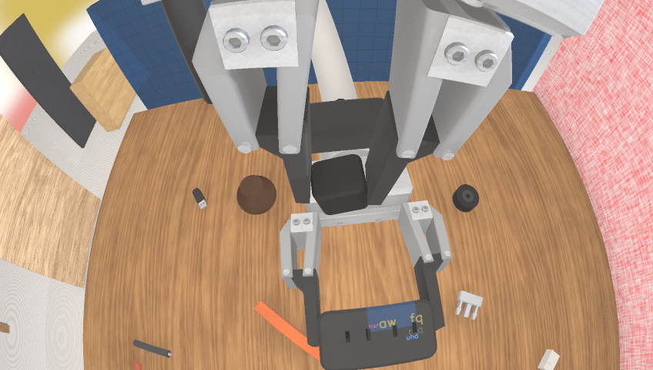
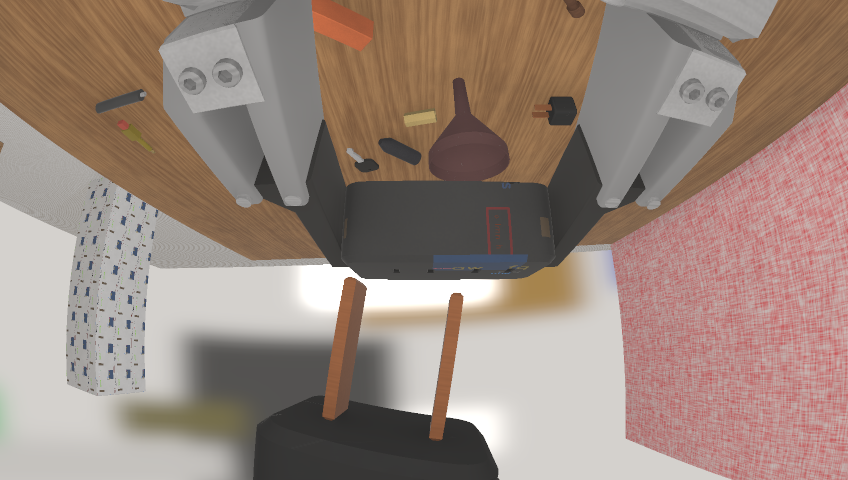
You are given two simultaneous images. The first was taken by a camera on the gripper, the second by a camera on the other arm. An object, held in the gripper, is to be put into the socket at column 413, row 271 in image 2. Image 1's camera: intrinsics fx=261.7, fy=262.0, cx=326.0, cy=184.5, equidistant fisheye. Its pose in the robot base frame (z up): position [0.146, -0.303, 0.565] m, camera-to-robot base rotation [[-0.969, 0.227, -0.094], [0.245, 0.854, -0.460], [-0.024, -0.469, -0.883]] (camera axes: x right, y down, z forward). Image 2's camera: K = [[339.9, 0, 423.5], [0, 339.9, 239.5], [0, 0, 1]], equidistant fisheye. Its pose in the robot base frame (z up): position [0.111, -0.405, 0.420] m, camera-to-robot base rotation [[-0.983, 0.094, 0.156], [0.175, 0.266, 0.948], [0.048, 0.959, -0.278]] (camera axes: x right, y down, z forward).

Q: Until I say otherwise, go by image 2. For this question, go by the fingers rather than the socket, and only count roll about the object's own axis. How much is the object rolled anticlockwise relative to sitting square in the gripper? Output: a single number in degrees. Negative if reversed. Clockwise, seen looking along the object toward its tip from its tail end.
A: 8
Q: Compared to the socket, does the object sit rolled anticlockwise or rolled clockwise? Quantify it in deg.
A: 2° anticlockwise
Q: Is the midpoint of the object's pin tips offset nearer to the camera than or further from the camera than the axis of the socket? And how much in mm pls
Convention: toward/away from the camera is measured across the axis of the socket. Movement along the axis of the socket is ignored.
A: 80.6 mm nearer
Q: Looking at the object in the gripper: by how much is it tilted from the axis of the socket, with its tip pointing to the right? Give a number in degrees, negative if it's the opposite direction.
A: 8
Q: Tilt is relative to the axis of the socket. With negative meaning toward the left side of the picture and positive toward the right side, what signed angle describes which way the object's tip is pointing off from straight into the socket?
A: +8°
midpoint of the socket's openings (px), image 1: [357, 335]
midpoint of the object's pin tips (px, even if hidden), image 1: [348, 206]
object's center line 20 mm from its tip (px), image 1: [343, 193]
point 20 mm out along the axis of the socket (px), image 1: [359, 339]
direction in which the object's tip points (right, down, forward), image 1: [0.22, 0.43, 0.88]
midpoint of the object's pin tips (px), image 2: [405, 288]
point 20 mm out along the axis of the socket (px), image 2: [413, 325]
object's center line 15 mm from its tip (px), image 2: [387, 405]
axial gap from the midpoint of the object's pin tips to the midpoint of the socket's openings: 16.7 mm
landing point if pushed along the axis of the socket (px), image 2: [407, 167]
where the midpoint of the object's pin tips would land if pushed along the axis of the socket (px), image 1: [348, 215]
